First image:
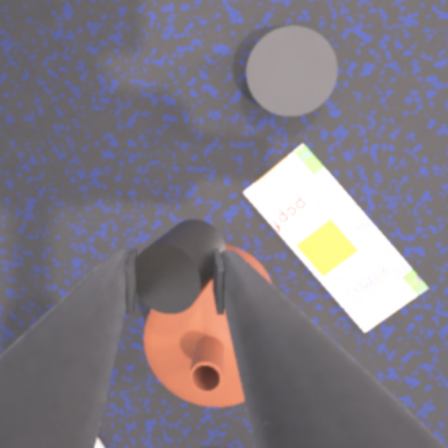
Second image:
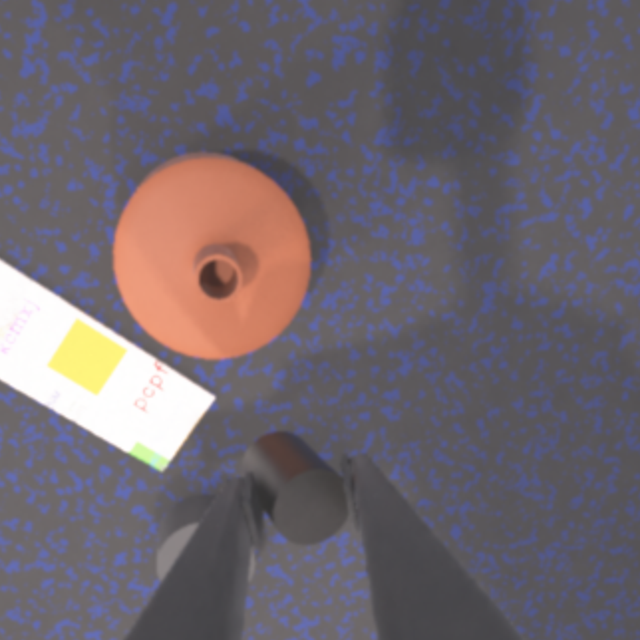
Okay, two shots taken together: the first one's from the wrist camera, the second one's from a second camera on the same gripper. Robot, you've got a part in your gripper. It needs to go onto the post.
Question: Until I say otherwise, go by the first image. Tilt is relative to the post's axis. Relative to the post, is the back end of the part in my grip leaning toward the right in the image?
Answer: No
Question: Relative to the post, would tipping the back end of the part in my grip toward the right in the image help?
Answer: Yes
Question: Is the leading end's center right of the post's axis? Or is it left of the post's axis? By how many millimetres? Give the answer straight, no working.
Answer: left, 9.8 mm
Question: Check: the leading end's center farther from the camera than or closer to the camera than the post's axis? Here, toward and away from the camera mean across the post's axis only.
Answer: closer
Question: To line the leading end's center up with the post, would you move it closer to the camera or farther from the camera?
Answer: farther
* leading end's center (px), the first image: [196, 248]
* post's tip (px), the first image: [206, 378]
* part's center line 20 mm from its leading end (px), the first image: [170, 274]
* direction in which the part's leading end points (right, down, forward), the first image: [0.33, -0.13, 0.93]
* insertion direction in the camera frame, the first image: [0.14, -0.15, 0.98]
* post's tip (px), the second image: [218, 279]
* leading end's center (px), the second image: [276, 465]
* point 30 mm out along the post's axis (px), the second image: [226, 311]
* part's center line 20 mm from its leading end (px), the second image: [307, 500]
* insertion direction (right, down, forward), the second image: [-0.16, -0.42, 0.89]
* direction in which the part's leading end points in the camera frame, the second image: [-0.35, -0.38, 0.86]
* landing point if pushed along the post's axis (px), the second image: [273, 453]
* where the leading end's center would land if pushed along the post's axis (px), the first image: [198, 241]
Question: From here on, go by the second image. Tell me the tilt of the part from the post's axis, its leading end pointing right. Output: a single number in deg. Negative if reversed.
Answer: -11
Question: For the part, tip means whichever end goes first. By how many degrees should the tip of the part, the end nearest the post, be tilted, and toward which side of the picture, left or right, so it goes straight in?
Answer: 11° to the right
